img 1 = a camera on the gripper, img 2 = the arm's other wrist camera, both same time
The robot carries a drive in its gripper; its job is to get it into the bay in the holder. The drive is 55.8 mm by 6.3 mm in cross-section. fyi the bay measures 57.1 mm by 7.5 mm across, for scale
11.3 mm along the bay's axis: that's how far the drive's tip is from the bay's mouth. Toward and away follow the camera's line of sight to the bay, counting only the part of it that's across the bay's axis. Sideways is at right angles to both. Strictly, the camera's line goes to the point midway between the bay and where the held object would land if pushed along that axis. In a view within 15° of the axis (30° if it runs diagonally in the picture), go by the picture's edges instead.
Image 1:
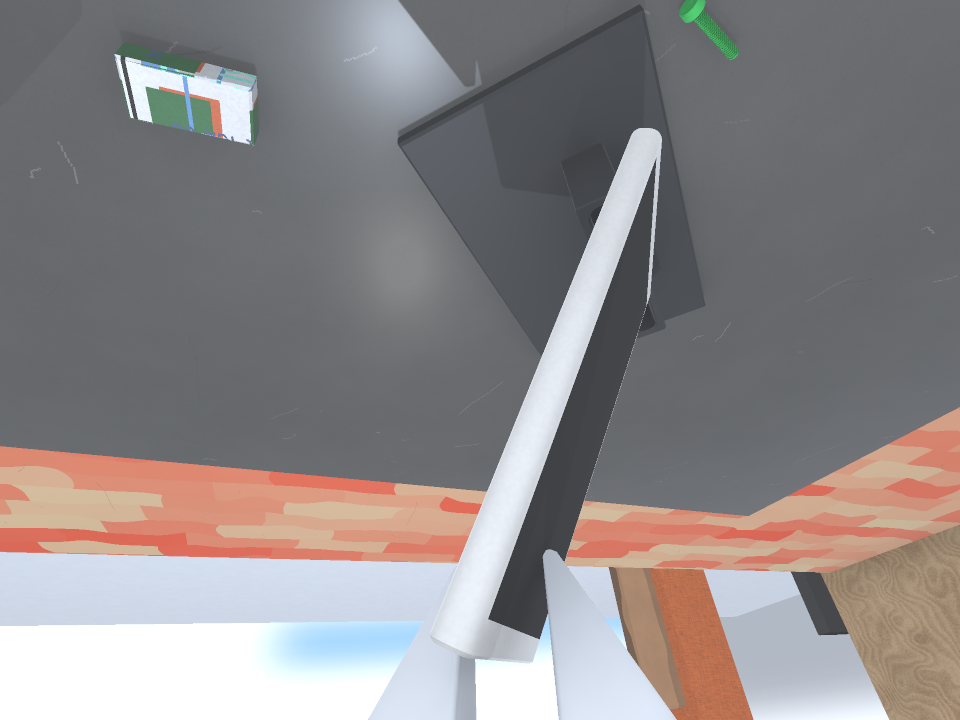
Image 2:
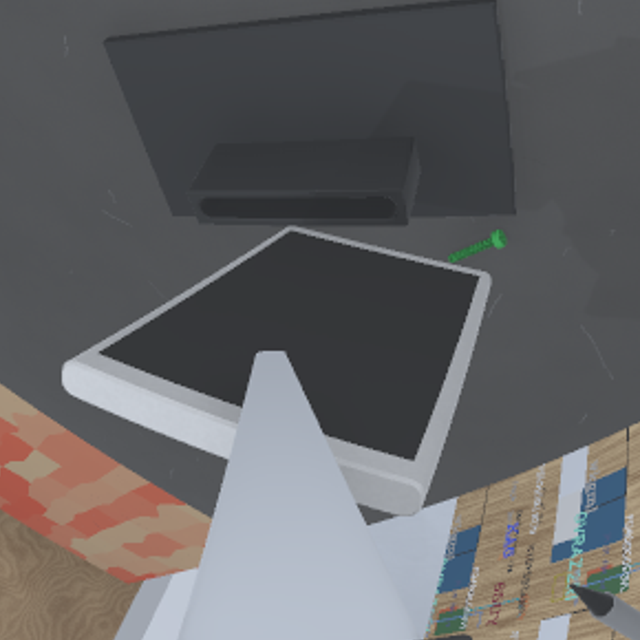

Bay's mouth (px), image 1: [627, 277]
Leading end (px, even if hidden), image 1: [642, 227]
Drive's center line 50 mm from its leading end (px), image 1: [581, 401]
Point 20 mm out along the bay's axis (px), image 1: [645, 326]
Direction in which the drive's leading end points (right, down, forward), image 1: [0.38, -0.83, 0.40]
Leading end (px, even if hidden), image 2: [384, 260]
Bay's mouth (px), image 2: [293, 209]
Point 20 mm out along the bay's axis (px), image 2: [271, 261]
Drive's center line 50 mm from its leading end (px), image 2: [330, 326]
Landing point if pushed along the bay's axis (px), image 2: [392, 230]
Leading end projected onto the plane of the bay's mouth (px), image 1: [630, 200]
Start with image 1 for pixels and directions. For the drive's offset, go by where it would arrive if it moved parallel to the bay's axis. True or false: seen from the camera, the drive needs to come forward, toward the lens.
False
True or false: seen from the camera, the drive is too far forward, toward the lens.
True
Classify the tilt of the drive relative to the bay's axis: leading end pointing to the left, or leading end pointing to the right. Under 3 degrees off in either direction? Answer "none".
Right
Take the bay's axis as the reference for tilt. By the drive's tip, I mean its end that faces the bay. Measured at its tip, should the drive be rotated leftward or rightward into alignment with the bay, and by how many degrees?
Leftward, 29.5°
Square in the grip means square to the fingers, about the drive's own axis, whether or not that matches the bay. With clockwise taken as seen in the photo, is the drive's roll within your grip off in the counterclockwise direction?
Yes
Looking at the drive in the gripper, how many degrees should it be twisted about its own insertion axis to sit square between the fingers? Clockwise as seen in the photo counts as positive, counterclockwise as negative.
1.7°
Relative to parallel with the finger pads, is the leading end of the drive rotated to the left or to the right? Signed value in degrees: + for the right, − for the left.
29.0
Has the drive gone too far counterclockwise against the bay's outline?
No
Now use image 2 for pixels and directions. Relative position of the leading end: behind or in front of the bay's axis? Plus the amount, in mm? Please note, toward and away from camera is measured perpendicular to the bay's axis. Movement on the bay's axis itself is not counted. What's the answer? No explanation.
In front, 4 mm
